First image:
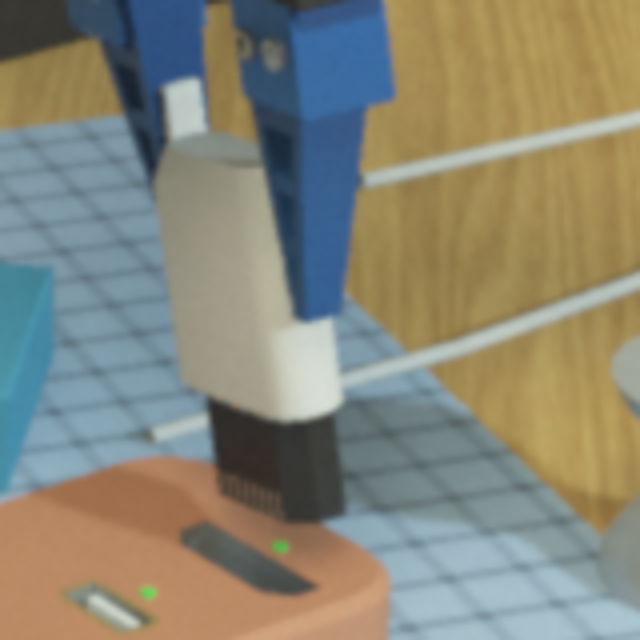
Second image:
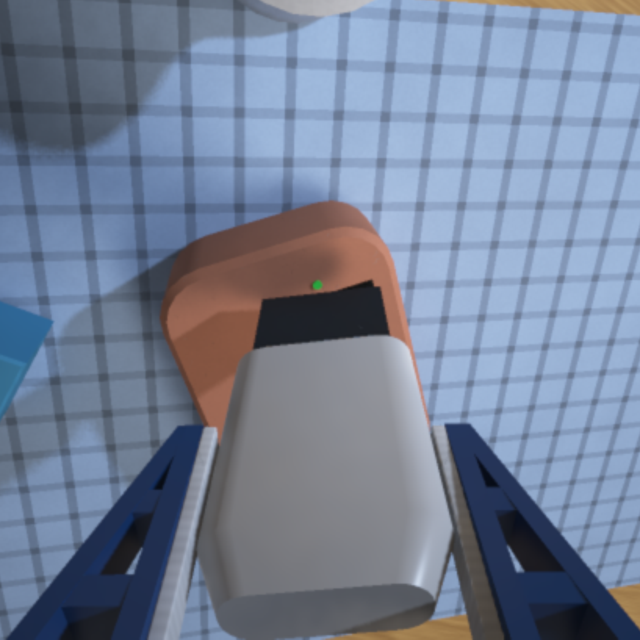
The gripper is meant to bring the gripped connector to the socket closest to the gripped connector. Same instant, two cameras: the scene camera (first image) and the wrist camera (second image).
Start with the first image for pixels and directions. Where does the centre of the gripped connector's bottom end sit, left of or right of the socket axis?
right
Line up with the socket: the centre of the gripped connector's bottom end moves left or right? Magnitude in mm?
left, 4.1 mm
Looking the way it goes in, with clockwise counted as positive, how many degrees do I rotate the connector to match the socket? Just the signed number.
-6
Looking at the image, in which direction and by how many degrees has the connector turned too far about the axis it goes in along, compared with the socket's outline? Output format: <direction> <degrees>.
clockwise 6
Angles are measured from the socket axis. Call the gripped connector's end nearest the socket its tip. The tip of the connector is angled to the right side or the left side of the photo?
It is angled to the right side.
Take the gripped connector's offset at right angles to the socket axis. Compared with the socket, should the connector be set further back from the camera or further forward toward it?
Further forward
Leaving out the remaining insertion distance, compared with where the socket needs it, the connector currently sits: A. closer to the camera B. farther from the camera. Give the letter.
B
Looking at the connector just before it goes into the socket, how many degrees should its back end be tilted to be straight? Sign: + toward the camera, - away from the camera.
+6°
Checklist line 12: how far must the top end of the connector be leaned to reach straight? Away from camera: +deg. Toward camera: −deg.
-6°
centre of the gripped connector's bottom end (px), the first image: (274, 502)
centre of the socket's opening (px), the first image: (242, 561)
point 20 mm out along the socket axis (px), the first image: (246, 428)
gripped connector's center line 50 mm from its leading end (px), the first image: (227, 150)
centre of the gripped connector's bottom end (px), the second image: (323, 306)
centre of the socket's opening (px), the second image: (324, 309)
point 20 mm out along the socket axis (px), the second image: (343, 370)
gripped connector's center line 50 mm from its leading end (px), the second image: (325, 610)
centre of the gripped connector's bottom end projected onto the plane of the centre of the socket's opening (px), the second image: (317, 288)
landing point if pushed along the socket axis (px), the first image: (273, 549)
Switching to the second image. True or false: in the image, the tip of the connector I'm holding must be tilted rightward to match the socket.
False
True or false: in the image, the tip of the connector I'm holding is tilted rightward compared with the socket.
True
